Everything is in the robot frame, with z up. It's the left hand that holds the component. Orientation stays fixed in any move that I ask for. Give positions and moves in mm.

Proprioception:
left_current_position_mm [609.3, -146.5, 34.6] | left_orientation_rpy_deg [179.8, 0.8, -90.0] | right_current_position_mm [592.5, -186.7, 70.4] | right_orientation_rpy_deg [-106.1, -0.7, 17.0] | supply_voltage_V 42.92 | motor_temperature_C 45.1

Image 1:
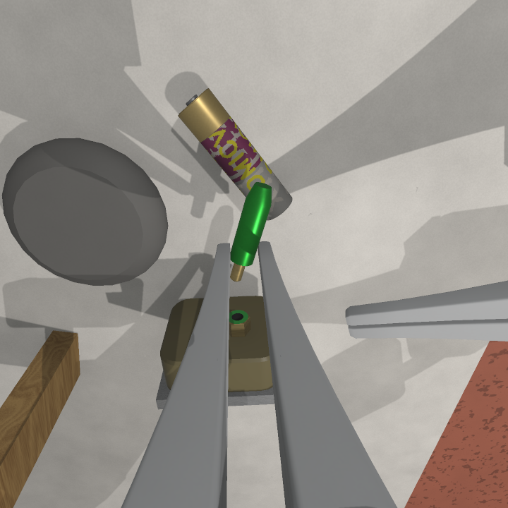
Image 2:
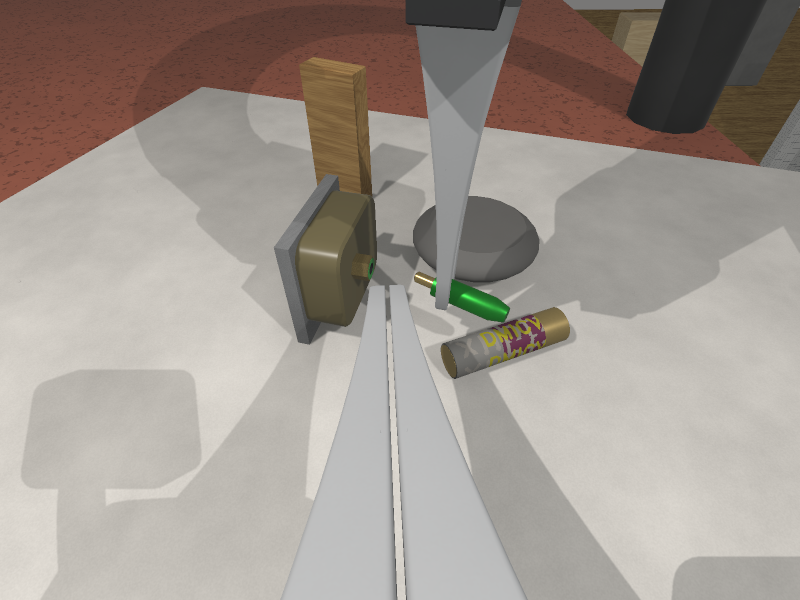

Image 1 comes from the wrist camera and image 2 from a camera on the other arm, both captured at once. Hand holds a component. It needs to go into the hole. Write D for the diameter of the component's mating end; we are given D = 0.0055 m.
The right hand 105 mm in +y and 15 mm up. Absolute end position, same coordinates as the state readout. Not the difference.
[592.5, -81.7, 85.4]
